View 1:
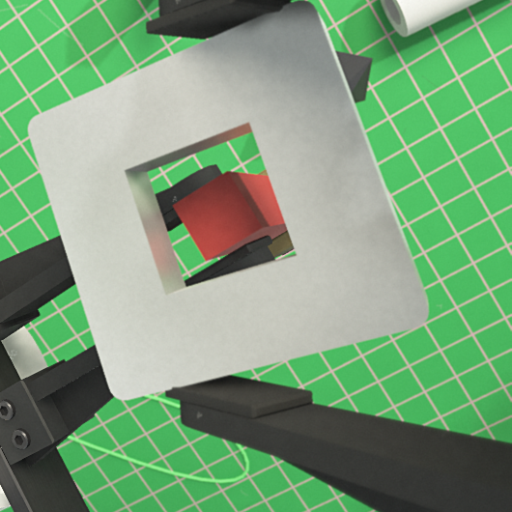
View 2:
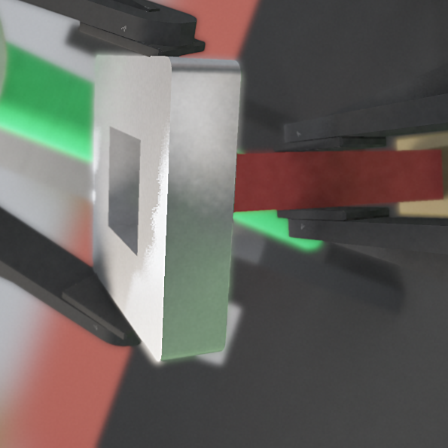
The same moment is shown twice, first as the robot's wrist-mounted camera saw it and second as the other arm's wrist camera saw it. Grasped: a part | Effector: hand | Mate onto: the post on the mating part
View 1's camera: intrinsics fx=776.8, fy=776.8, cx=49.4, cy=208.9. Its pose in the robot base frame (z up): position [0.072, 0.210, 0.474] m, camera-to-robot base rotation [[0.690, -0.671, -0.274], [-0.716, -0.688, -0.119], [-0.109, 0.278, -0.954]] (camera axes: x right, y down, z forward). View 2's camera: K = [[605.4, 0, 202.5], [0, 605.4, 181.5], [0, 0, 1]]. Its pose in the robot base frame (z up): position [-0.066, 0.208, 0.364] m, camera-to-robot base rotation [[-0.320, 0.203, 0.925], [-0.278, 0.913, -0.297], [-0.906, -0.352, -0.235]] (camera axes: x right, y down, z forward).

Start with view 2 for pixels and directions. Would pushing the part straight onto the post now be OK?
Not yet. Twist the part 12° counterclockwise, as seen from its rear end. Then push it straight on.
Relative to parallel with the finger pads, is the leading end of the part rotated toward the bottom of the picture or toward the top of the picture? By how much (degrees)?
0°
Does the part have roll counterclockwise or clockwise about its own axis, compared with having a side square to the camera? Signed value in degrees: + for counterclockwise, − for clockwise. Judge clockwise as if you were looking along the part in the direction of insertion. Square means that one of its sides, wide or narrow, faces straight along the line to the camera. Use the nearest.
-12
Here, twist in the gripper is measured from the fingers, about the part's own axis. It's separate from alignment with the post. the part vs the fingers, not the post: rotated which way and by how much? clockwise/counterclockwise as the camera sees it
counterclockwise, 16°
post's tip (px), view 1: (216, 216)
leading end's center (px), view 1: (223, 209)
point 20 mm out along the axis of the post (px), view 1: (186, 219)
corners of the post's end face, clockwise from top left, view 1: (172, 205), (227, 170), (262, 227), (205, 261)
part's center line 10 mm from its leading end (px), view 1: (210, 210)
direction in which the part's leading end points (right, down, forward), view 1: [0.43, -0.02, 0.90]
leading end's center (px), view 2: (179, 185)
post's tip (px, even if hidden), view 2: (201, 184)
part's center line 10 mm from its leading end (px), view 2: (134, 186)
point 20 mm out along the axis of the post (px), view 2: (109, 188)
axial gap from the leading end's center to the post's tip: 0.0040 m
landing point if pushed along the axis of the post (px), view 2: (197, 184)
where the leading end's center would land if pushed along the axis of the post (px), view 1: (228, 209)
